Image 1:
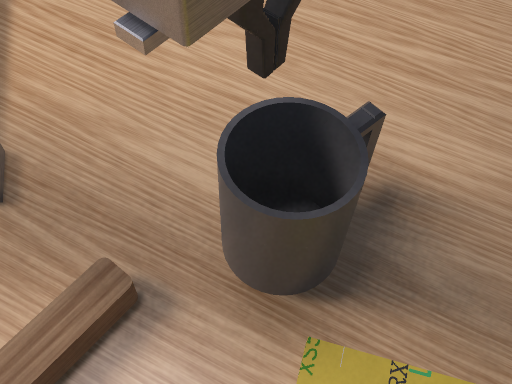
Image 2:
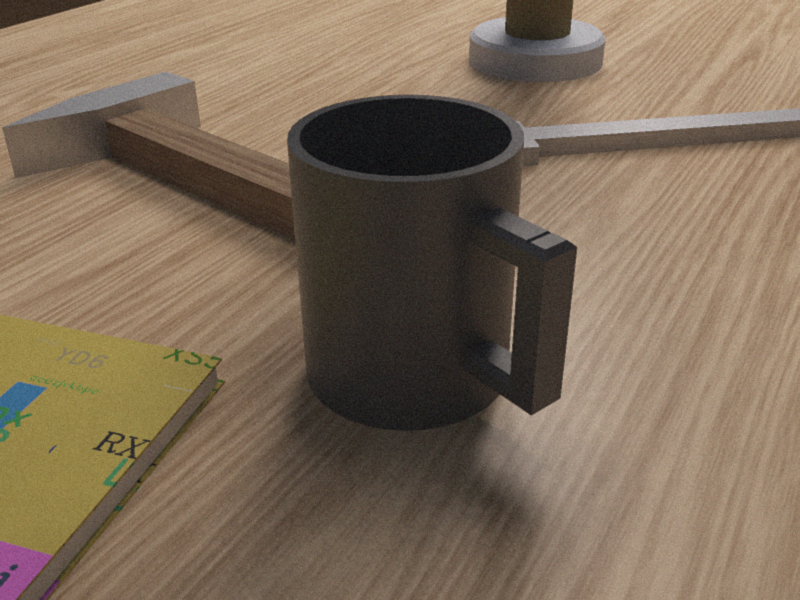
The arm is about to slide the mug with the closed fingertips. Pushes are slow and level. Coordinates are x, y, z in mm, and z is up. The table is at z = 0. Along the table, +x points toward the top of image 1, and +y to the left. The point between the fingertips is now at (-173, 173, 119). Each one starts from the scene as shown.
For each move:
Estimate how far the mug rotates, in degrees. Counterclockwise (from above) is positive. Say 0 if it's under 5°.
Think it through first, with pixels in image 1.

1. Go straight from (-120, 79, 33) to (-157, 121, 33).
Center of mass: (294, 200)
Path: (417, 108) to (353, 157)
The line of the push goes through the center of mass.
That leaves almost no lever to turn it.
Answer: 0

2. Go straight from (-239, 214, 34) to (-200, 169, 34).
Center of mass: (294, 200)
Path: (175, 292) to (268, 222)
The line of the push goes through the center of mass.
That leaves almost no lever to turn it.
Answer: 0
